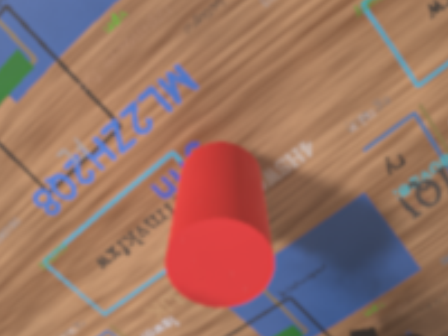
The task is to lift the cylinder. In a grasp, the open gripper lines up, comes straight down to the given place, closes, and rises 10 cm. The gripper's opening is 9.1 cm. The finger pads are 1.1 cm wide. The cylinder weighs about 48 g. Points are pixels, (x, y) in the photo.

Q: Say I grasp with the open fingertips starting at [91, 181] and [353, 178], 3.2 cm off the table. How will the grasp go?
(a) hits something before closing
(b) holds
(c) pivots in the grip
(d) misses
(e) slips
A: e
